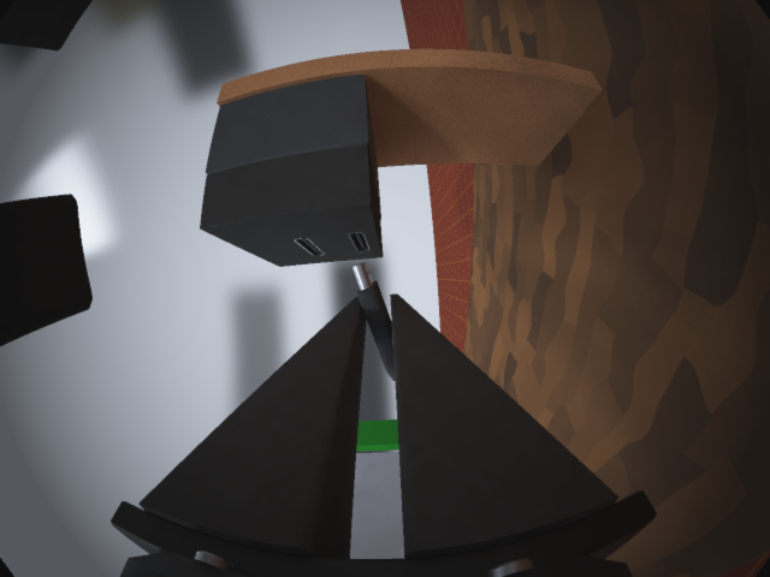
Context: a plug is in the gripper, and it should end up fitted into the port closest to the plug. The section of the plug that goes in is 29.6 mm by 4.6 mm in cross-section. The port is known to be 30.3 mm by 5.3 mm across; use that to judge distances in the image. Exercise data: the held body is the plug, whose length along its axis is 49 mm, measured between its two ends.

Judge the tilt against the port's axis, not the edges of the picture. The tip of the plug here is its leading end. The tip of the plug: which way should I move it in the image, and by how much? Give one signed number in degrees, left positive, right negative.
-16°

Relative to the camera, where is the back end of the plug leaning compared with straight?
Away from the camera

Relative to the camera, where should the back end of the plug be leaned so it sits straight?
Toward the camera

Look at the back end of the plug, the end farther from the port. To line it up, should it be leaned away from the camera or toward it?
Toward it
